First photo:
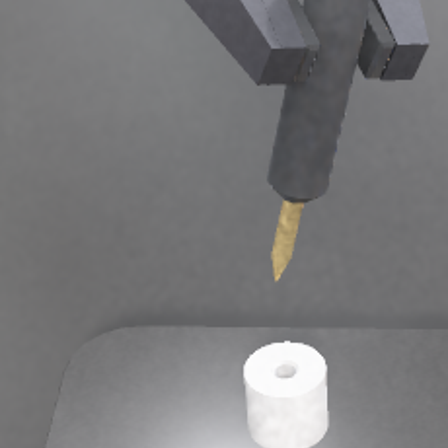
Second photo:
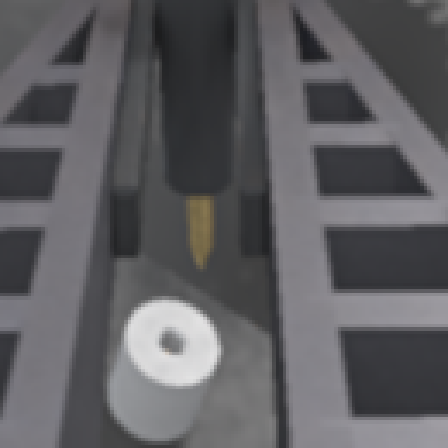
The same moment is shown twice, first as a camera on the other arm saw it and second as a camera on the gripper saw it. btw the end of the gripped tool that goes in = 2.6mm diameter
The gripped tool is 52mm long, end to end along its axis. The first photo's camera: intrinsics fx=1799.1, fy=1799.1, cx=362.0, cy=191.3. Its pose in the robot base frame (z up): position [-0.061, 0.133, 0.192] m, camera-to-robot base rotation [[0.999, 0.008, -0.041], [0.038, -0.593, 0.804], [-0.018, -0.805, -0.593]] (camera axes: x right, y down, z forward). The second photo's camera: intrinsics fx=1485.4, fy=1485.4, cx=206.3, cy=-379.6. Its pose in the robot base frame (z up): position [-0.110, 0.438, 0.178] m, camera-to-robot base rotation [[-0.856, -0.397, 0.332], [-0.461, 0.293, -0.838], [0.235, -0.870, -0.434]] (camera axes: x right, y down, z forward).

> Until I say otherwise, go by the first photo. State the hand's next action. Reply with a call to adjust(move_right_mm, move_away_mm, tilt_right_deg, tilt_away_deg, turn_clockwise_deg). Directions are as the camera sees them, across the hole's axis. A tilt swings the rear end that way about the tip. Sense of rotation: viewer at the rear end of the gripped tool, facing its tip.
adjust(0.5, -1.2, -13, -6, 0)
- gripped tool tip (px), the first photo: (275, 280)
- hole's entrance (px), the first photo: (285, 369)
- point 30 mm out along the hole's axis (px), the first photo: (274, 193)
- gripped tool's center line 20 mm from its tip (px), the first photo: (304, 151)
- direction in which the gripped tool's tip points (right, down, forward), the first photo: [-0.20, 0.85, 0.48]
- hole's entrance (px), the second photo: (172, 341)
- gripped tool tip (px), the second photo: (201, 266)
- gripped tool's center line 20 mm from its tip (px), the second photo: (198, 137)
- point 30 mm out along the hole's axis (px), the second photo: (233, 162)
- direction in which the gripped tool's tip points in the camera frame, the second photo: [0.01, 0.89, 0.45]
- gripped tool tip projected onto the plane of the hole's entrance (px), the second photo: (172, 351)
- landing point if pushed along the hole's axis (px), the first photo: (280, 363)

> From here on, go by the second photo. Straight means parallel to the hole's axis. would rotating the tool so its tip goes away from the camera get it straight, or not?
no

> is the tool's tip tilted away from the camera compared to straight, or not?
yes
